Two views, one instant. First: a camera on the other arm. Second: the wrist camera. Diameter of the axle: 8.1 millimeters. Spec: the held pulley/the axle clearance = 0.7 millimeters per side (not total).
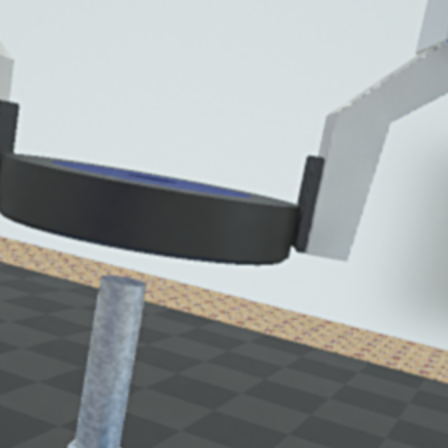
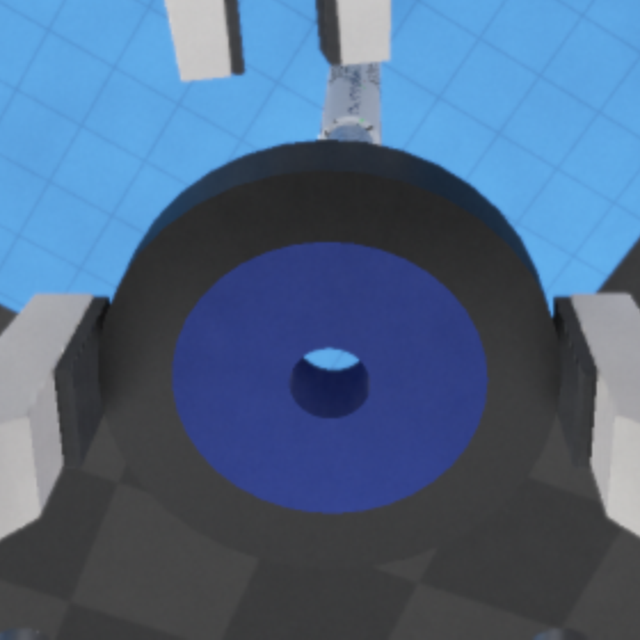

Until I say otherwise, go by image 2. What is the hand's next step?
Move the held pulley 10.6 mm towards the camera. Then push it straight on.
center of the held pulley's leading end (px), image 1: x=143, y=233
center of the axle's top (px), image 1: x=123, y=280
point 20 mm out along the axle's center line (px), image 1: x=142, y=165
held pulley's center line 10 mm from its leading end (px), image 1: x=152, y=179
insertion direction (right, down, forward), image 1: [-0.17, 0.97, 0.20]
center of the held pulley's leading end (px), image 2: x=333, y=336
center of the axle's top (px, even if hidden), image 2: x=344, y=235
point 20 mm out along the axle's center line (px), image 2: x=338, y=316
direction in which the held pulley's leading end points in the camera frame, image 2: [0.00, -0.31, 0.95]
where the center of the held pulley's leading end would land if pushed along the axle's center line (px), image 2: x=335, y=306
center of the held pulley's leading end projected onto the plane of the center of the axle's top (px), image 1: x=137, y=272
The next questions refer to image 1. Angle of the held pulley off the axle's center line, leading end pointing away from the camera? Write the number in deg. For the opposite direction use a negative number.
0
